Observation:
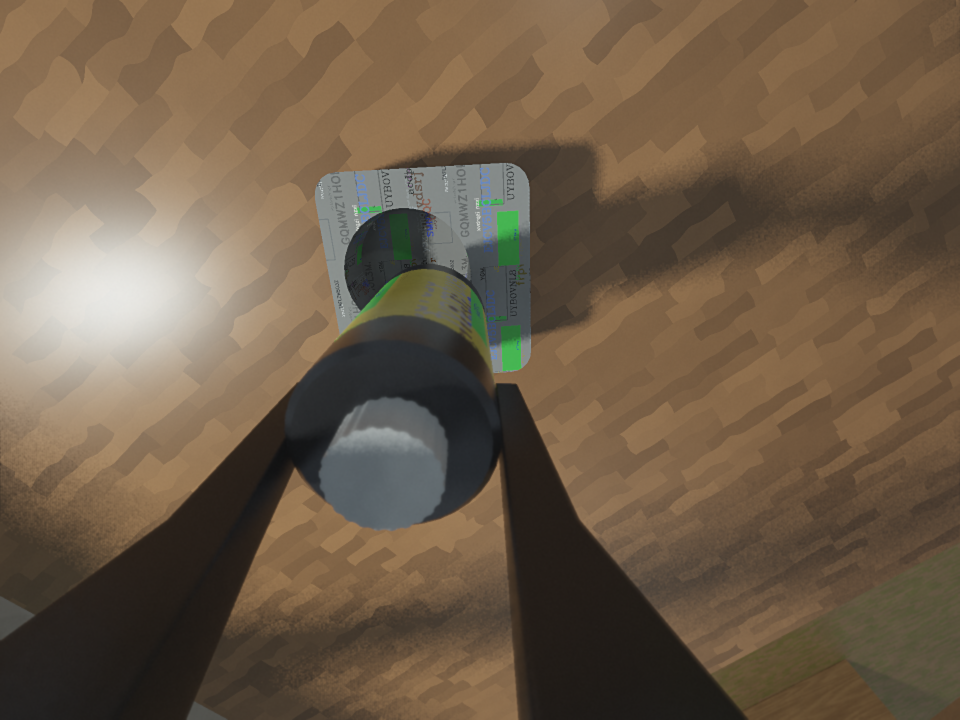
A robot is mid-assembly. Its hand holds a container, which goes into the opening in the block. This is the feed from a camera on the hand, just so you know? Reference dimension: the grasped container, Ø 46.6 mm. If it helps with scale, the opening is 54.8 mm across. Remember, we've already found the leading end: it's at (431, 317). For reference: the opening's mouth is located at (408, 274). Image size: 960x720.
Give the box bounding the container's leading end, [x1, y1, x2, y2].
[381, 268, 480, 363]
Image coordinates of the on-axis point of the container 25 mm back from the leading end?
(425, 336)
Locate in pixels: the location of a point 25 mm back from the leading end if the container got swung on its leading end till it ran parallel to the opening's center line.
(428, 336)
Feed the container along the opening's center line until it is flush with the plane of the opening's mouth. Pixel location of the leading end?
(432, 311)
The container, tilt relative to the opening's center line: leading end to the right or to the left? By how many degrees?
2 degrees right
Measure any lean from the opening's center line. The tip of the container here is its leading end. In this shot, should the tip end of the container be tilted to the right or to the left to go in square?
It should be tilted to the left.
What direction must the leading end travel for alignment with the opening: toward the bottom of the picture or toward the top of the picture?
Up
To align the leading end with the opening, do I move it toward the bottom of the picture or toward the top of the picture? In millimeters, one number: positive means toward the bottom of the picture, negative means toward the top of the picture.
-16.9
